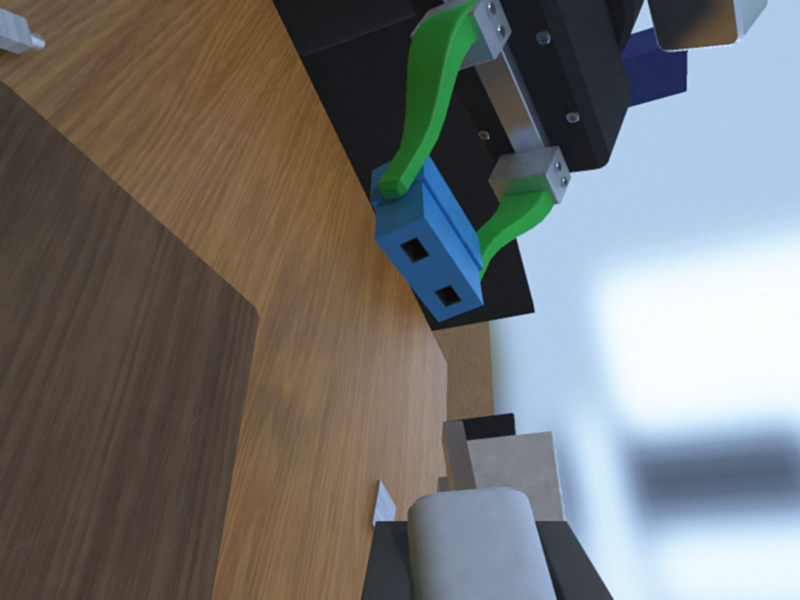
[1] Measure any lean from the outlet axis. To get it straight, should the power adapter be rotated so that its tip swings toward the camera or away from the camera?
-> Toward the camera

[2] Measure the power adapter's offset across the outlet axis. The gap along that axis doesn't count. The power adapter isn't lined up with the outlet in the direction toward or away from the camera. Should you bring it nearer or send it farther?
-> Farther

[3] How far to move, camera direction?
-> 2.4 mm away from the camera.

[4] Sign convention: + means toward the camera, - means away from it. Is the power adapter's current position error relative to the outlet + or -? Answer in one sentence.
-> The error is +.

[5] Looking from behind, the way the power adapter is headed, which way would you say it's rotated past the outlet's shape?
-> Clockwise.

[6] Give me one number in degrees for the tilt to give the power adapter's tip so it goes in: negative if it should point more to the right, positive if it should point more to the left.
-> -5°

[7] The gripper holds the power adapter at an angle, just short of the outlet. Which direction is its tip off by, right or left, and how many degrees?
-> Left, 5 degrees

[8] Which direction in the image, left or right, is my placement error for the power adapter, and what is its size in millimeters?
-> Right, 1.0 mm
